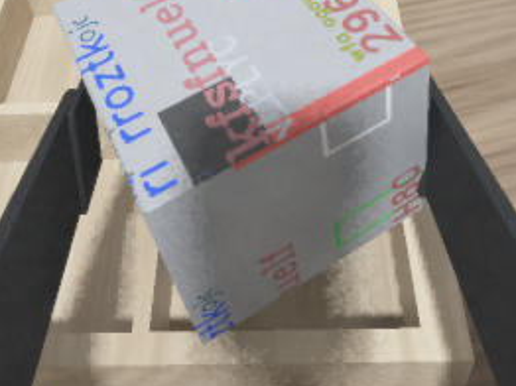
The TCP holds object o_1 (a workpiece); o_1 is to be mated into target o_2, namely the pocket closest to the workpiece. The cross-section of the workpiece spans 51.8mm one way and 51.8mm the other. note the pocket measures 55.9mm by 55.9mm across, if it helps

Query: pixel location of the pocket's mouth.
(280, 203)
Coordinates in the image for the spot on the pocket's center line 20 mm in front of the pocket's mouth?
(276, 155)
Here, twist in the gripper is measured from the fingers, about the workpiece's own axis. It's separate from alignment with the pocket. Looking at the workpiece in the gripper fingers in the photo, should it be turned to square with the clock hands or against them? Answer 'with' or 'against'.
with
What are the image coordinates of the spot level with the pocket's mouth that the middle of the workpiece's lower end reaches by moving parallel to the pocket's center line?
(261, 202)
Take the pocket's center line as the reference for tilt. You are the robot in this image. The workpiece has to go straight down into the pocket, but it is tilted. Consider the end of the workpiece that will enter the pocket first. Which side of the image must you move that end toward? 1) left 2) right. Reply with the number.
1
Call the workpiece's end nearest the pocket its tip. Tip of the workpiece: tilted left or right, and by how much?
Right by 4.3°
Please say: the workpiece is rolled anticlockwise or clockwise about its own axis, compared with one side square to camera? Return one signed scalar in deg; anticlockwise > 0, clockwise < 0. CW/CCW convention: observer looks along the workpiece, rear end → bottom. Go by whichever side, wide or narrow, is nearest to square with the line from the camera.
16.2
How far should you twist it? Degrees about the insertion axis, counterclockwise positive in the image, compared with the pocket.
-28.4
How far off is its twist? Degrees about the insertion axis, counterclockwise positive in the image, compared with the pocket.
+28.4
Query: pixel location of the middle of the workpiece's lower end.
(258, 175)
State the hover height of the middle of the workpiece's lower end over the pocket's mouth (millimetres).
11.8
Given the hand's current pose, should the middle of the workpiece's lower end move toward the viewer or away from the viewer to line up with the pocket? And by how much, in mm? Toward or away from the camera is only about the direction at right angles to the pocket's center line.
0.6 mm toward
